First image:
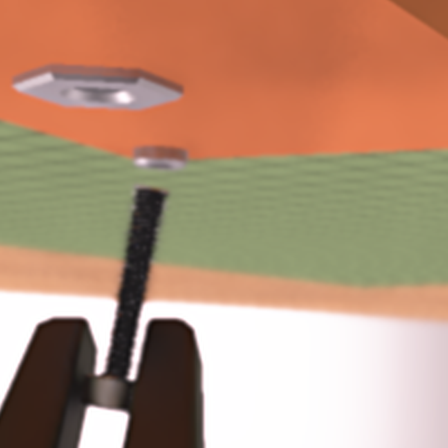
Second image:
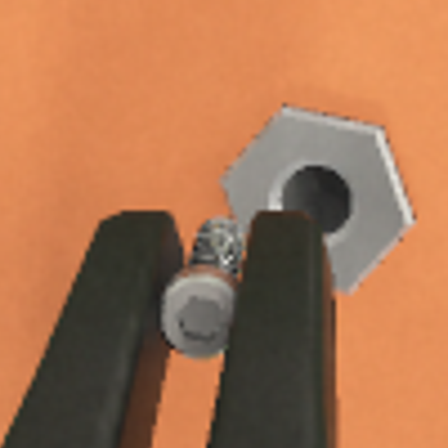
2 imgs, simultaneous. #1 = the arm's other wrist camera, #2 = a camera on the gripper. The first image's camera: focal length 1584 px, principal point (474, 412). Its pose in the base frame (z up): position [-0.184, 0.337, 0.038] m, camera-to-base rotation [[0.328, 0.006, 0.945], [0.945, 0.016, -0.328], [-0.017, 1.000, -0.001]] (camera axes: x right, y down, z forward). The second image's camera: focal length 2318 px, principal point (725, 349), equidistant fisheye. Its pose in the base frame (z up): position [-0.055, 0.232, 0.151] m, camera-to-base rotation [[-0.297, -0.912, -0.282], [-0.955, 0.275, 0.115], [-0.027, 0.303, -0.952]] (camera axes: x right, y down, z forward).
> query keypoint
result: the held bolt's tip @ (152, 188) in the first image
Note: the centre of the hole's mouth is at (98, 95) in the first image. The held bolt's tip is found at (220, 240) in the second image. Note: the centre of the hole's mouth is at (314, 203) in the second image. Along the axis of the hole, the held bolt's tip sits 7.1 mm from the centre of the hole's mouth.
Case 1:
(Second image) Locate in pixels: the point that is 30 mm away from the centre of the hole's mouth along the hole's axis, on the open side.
(197, 351)
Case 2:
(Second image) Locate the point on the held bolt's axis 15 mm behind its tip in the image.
(203, 308)
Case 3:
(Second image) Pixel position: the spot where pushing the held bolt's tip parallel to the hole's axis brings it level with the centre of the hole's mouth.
(246, 210)
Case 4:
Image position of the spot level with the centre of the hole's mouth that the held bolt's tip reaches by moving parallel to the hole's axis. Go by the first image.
(153, 94)
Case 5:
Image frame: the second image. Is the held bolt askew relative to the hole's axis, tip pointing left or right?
Left
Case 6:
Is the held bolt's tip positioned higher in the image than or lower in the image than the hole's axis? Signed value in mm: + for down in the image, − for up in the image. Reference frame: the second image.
0.4
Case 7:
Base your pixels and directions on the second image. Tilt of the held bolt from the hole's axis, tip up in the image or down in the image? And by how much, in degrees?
Down, 1°
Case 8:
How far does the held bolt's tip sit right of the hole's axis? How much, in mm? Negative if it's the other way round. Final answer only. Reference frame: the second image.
-4.4
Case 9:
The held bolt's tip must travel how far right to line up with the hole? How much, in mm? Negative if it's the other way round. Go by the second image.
4.4
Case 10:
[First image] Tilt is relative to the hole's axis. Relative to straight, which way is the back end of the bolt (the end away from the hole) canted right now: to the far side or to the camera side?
Far side
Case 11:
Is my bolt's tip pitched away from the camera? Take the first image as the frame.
No.
